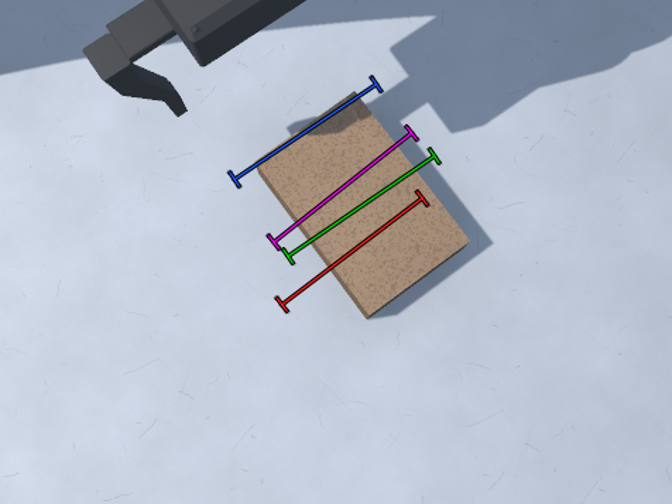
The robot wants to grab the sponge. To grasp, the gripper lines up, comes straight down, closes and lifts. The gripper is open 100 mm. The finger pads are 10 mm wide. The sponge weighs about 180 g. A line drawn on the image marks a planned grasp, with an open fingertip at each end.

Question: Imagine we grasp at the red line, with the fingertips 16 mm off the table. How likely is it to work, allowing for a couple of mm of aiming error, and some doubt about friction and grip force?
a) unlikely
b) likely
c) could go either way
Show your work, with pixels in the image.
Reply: Open fingertips: (282, 304) and (422, 198)
Way in: a finger hits the sponge at (420, 185).
Answer: a
